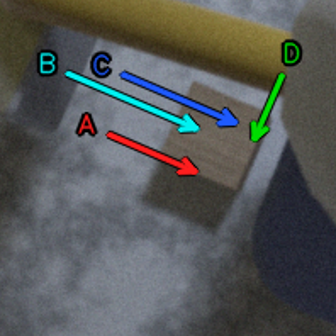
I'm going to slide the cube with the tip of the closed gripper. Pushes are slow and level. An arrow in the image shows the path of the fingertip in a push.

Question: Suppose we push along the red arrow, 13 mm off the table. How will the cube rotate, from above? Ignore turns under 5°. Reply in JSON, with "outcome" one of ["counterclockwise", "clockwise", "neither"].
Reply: {"outcome": "counterclockwise"}
